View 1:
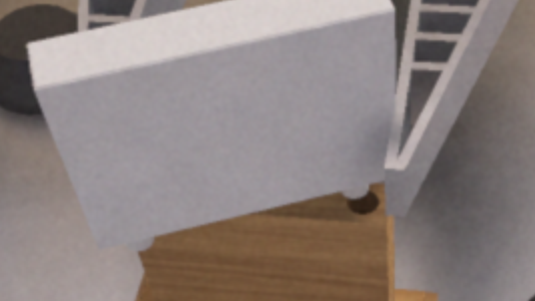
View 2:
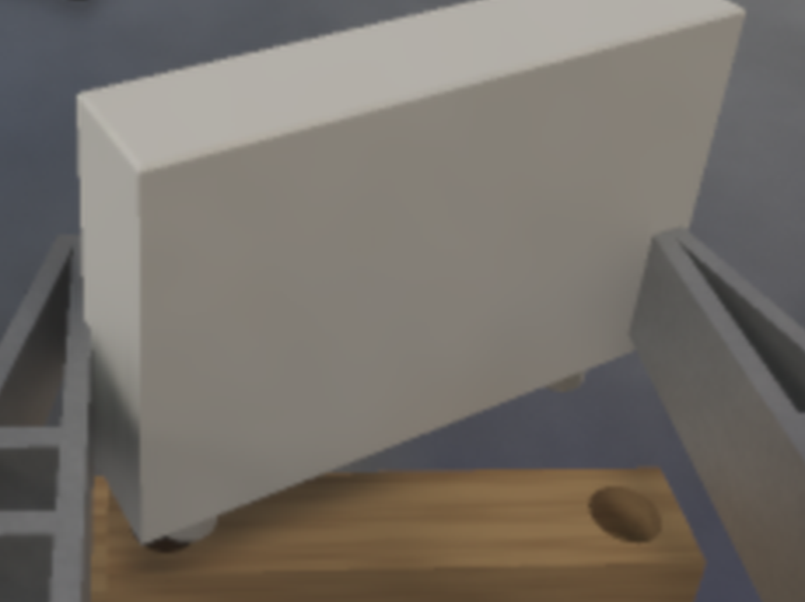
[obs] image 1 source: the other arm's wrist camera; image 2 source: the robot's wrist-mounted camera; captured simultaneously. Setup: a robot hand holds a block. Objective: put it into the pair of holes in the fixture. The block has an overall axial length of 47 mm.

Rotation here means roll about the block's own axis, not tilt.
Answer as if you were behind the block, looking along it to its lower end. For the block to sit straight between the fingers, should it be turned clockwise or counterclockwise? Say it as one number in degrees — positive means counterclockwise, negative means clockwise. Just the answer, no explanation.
-24

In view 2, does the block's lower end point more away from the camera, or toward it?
away

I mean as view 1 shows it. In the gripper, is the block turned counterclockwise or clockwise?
counterclockwise

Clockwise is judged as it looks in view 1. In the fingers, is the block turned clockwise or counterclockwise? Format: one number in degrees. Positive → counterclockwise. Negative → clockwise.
+24

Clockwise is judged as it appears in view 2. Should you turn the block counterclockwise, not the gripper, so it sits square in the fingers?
no
